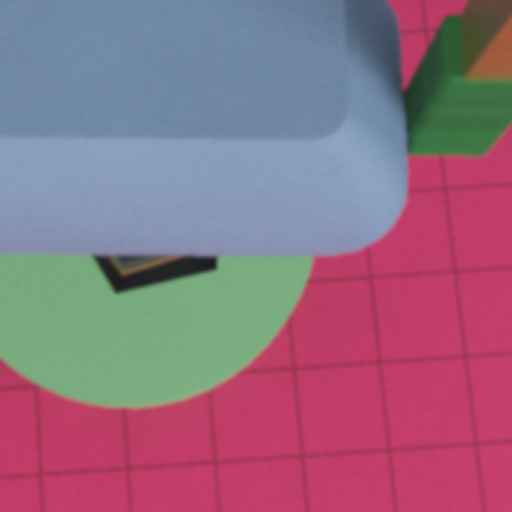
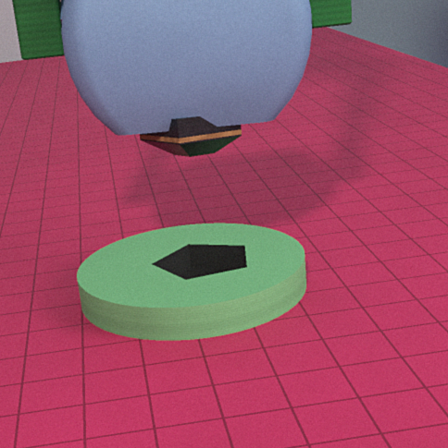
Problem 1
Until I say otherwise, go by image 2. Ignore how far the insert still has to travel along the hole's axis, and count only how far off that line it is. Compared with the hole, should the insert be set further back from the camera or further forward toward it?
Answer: Further back
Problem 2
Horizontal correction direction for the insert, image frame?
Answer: left
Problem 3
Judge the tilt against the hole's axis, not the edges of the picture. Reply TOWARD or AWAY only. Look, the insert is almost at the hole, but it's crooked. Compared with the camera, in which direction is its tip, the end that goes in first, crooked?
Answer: TOWARD
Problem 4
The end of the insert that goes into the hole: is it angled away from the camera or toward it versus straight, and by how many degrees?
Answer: Toward the camera, 4°
